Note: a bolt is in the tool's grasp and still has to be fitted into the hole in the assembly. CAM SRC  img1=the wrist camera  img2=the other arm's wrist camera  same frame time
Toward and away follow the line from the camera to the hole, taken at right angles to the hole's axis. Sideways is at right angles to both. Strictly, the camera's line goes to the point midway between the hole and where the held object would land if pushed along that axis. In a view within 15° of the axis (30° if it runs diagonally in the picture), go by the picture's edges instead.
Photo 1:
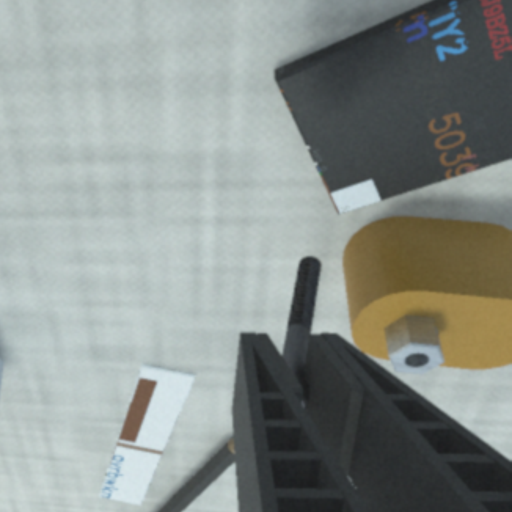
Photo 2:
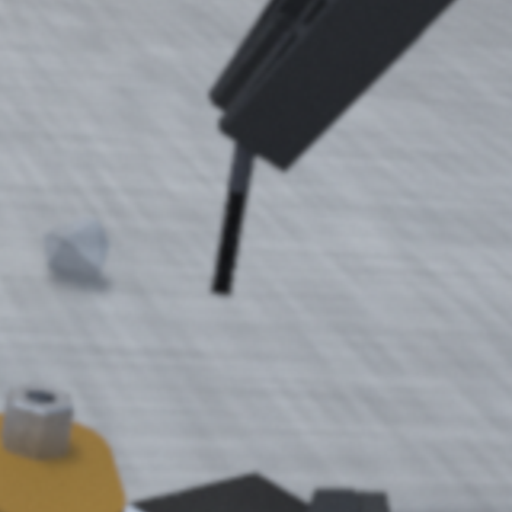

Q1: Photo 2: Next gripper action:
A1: Tilt the bolt's rear end 9.9° closer to the camera, pivoting on its tip. Shift the bolt 26 mm left and 36 mm closer to the camera. Then slide it straight in.
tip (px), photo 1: [310, 263]
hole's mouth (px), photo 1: [416, 360]
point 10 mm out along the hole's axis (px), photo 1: [424, 397]
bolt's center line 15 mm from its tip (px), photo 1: [300, 320]
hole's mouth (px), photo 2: [41, 396]
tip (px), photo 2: [220, 293]
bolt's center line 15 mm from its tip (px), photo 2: [235, 207]
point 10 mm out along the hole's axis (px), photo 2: [49, 337]
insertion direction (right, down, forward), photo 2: [-0.15, 0.89, 0.42]
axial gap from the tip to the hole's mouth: 8 mm
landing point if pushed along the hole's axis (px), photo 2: [212, 339]
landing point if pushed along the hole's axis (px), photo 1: [307, 232]
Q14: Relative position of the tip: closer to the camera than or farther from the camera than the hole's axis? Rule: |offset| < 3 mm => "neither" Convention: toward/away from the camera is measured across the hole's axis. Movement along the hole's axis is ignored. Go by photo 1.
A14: closer
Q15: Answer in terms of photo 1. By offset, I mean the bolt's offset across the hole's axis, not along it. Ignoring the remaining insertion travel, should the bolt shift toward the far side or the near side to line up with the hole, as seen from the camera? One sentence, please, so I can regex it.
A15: It should shift toward the far side.
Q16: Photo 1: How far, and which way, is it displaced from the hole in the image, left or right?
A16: 16 mm left
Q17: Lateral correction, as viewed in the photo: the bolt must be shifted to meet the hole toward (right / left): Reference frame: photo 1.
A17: Right
